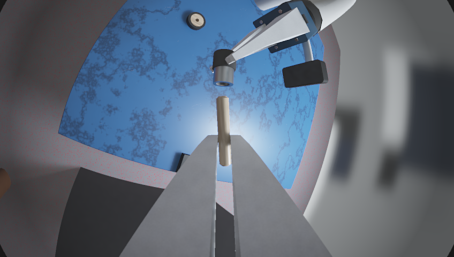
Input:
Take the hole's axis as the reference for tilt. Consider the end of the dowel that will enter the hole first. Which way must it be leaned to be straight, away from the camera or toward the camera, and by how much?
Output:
Away from the camera, 6°
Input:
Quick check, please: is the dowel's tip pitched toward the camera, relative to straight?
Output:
Yes
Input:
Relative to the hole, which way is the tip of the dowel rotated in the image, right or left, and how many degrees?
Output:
Left, 6 degrees
